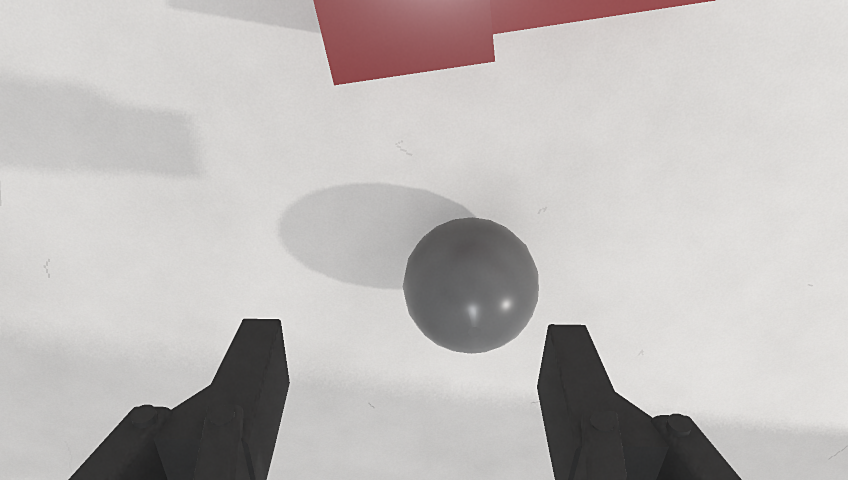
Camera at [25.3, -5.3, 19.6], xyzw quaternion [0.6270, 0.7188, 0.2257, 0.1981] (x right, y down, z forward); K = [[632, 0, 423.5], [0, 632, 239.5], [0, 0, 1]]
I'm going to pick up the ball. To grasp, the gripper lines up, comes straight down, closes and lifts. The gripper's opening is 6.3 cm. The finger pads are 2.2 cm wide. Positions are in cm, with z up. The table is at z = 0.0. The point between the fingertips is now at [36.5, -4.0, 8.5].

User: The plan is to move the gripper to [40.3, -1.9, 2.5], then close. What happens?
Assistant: It's held firmly, and lifts cleanly.

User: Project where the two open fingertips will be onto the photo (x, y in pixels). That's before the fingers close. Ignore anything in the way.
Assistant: [374, 314] and [548, 317]

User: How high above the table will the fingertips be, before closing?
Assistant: 2.5 cm

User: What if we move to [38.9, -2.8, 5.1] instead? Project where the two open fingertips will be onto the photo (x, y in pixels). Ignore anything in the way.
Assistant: [343, 335] and [545, 339]
